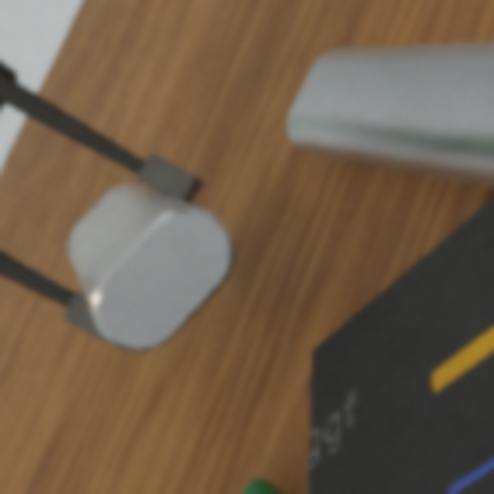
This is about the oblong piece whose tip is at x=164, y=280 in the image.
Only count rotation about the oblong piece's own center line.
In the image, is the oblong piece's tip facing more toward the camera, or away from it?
toward
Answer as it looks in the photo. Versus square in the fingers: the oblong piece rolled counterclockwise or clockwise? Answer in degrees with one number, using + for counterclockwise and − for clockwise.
-15
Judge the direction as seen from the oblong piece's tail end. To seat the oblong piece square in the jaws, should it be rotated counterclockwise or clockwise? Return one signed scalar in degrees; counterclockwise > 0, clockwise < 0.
-15
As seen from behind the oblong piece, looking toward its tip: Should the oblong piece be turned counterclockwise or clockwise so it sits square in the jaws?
clockwise
